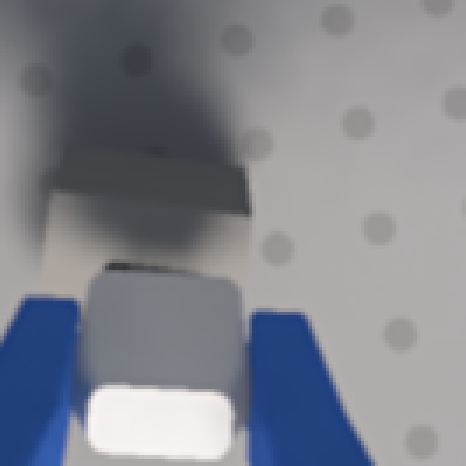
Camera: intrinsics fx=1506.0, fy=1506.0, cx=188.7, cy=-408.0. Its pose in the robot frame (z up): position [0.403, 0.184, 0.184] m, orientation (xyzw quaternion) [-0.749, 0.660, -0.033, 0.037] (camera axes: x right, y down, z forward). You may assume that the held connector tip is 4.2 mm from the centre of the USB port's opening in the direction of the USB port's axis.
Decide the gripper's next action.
Twist the held connector 4° clockwise, as seen from its tail end. Move the held connector 2.3 mm to the left and 1.6 mm further from the camera. Then push it straight in.
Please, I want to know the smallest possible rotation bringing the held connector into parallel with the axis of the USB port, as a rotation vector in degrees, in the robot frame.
[0, 0, 0]
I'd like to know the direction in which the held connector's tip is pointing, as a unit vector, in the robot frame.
[0.00, 0.00, -1.00]
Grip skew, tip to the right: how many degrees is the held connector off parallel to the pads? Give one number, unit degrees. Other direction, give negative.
-1
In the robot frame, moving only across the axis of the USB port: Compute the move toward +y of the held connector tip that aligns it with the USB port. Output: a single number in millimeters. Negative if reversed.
+2.2
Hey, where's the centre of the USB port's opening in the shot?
(142, 280)
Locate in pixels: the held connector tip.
(164, 281)
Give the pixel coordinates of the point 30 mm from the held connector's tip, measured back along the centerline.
(160, 408)
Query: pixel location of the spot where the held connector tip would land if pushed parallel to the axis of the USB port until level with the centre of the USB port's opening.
(165, 267)
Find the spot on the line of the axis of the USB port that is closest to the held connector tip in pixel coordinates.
(141, 295)
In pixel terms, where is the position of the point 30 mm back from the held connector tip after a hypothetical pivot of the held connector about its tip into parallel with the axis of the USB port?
(158, 410)
